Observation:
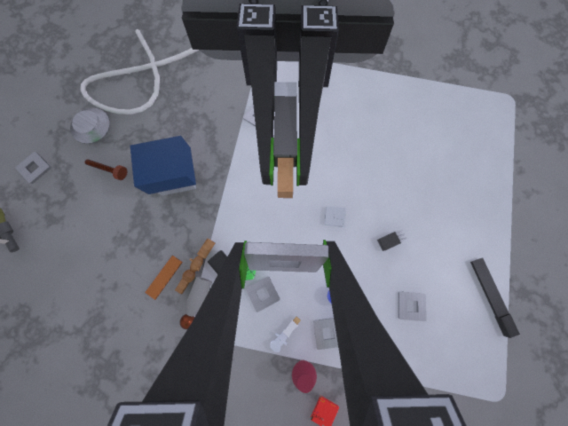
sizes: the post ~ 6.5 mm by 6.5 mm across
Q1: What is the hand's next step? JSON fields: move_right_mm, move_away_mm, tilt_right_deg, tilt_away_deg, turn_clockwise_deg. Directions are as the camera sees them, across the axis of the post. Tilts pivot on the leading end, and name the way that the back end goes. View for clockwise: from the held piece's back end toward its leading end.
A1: {"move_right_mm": -0.1, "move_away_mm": -15.5, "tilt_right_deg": 1, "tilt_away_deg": 2, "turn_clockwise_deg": -3}

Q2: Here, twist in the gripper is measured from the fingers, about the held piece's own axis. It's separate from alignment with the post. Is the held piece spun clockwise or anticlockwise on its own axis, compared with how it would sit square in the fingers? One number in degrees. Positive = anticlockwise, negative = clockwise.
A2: -3

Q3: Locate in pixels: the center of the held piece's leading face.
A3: (285, 253)

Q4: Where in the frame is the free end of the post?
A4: (285, 195)

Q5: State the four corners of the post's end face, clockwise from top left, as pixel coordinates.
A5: (277, 191), (293, 191), (292, 198), (277, 198)

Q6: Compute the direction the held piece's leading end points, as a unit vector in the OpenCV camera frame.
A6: [0.02, -0.92, 0.39]

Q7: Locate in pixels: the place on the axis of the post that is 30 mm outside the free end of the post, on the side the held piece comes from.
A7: (284, 267)

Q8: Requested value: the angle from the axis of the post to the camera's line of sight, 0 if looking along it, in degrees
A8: 66°

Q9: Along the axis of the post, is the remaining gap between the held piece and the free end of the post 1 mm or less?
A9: no

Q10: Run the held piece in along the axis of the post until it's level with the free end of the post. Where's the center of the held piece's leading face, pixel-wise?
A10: (285, 208)
